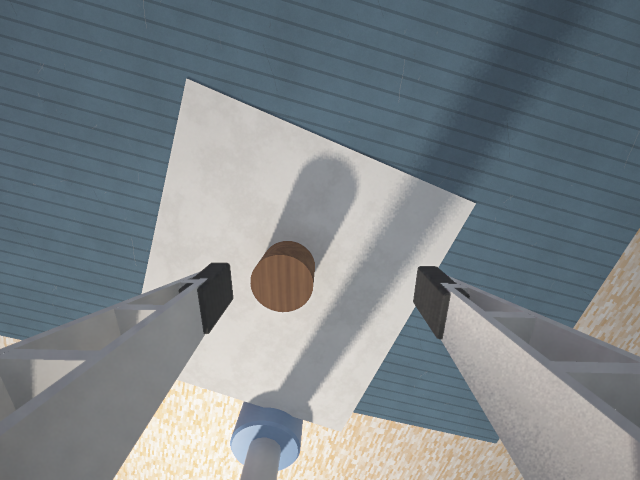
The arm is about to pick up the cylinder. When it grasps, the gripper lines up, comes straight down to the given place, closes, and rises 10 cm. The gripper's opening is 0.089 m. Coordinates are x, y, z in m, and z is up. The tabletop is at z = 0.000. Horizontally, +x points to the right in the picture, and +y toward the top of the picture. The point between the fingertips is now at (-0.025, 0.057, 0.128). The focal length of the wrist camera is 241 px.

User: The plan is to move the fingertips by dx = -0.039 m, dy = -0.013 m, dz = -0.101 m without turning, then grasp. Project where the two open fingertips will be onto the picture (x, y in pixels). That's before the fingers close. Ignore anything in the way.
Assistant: (232, 244) and (330, 246)

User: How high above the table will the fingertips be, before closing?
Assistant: 0.027 m

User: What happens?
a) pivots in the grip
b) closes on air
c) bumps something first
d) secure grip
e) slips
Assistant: e
